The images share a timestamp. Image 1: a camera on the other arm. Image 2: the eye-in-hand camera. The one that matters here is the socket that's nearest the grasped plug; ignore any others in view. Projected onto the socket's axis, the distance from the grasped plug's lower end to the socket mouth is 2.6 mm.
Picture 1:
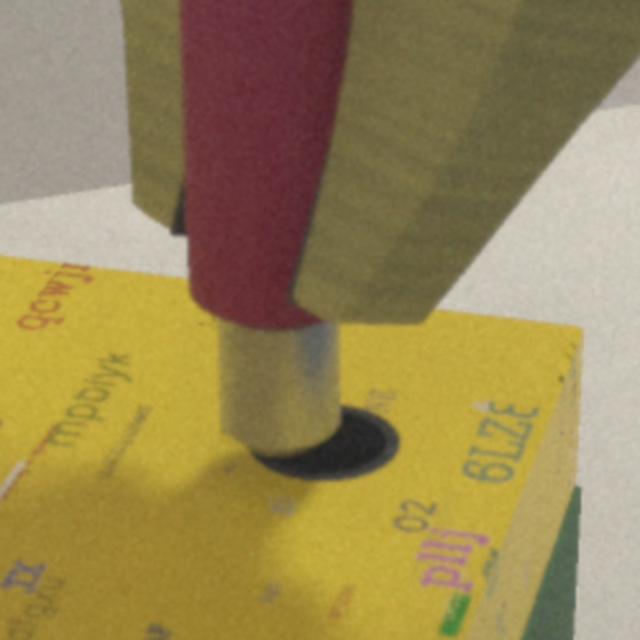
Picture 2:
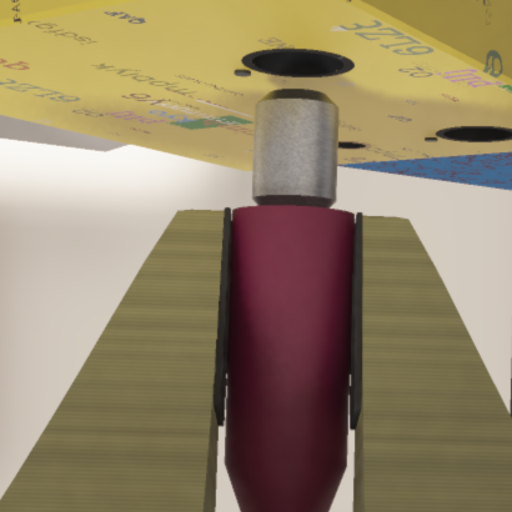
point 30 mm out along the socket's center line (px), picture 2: (289, 325)

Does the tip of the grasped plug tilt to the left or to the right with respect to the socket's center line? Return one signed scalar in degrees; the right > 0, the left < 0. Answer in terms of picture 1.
0
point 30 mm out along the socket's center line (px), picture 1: (323, 118)
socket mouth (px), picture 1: (324, 441)
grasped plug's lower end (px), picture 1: (280, 434)

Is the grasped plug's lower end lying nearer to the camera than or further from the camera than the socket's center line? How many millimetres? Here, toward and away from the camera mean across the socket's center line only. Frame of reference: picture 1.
nearer, 3.0 mm
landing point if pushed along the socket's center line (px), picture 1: (280, 460)
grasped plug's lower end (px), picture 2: (297, 95)

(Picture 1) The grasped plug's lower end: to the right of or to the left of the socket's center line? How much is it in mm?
left, 3.7 mm

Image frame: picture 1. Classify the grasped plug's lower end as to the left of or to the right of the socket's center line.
left
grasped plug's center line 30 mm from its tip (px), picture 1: (275, 103)
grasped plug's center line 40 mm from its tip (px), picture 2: (286, 431)
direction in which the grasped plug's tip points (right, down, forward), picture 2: [0.03, -1.00, 0.01]
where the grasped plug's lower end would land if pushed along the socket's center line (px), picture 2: (298, 73)
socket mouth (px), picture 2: (298, 63)
